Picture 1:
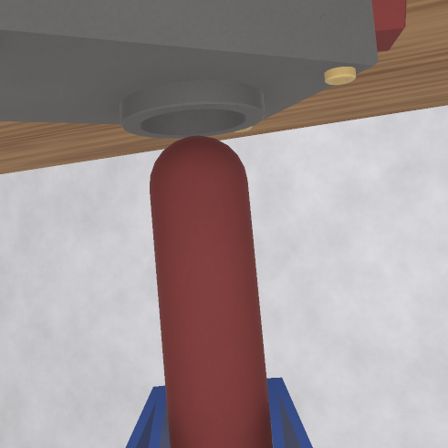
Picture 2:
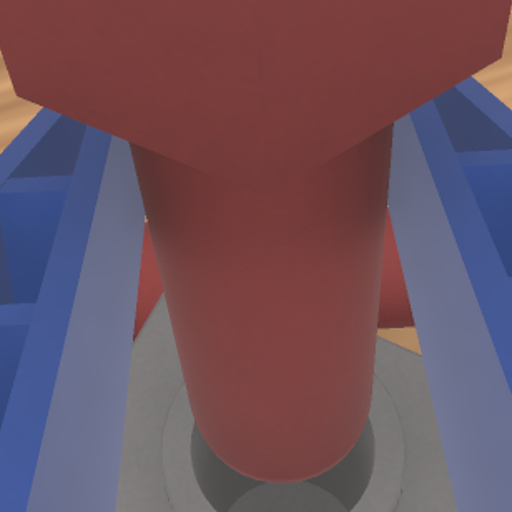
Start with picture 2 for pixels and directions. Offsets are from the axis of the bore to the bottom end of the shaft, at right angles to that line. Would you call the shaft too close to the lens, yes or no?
No
